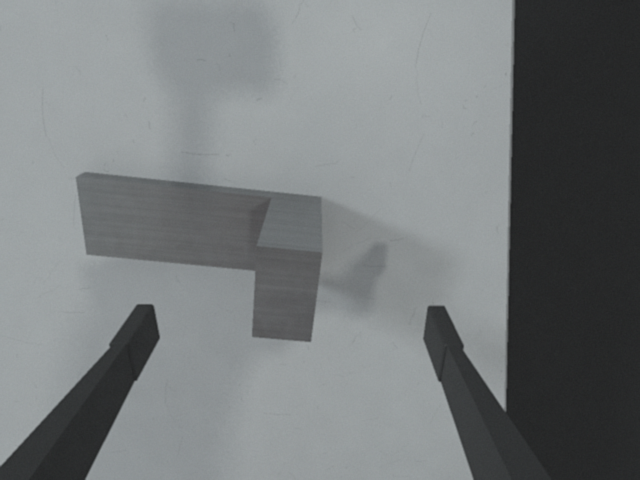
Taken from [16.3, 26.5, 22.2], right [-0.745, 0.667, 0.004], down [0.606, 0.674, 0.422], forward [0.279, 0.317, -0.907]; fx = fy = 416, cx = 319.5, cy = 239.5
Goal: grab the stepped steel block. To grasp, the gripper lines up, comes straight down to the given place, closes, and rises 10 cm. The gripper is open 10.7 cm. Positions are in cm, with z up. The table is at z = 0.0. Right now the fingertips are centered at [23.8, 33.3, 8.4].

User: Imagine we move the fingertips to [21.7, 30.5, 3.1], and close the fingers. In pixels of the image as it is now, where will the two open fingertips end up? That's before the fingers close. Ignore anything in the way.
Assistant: [178, 197] and [400, 198]

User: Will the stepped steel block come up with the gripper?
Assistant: No.

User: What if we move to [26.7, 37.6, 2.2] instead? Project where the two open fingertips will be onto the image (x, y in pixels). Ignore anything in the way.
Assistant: [220, 330] and [402, 330]

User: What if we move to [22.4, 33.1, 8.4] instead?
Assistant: [175, 299] and [450, 300]

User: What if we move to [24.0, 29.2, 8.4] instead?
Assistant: [66, 258] and [355, 260]

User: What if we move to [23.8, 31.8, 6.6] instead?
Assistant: [146, 275] and [395, 276]
